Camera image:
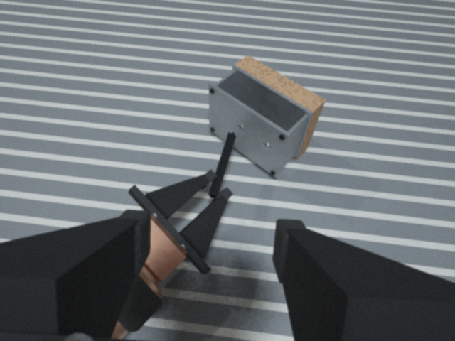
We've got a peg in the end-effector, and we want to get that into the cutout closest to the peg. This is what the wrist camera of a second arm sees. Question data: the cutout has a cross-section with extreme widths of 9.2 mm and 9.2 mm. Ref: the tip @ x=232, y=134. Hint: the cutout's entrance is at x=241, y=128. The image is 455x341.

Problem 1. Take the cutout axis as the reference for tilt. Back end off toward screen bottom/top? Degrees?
Toward screen bottom, 25°
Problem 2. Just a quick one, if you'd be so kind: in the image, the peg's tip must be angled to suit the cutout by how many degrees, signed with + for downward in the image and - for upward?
+25°
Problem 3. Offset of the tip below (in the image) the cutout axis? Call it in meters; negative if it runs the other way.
-0.0013
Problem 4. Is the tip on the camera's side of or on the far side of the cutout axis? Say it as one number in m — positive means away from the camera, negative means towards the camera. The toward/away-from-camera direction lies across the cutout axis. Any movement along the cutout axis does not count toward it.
0.0005
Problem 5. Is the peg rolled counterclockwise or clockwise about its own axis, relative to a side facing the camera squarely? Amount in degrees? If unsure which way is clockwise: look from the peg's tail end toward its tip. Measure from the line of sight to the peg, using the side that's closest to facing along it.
Hard to tell from this view: probably between 59° clockwise and 7° clockwise. A closer look or another angle would help.
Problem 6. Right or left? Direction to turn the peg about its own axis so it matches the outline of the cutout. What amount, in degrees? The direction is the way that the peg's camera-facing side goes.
Can't tell exactly from this view: somewhere between 31° left and 21° right. I'd look again from closer, or from another side.
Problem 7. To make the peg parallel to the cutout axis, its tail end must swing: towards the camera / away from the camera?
away
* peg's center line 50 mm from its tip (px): x=219, y=175
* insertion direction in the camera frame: [0.66, -0.61, 0.43]
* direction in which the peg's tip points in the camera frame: [0.25, -0.82, 0.51]
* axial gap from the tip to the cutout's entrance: 0.0124 m
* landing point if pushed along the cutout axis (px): x=240, y=127
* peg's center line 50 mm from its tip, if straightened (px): x=197, y=164
